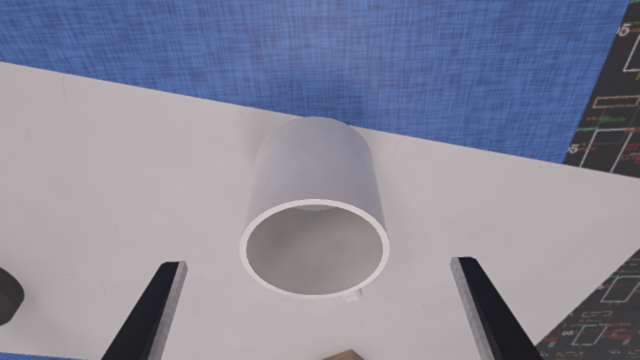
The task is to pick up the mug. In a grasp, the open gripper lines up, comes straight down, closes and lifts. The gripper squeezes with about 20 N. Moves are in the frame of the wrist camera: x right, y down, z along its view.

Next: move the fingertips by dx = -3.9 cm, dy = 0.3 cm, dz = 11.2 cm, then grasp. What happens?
It's held firmly, and lifts cleanly.

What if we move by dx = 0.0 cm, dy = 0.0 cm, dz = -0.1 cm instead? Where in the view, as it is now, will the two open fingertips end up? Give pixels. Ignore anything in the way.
[186, 265] and [451, 260]
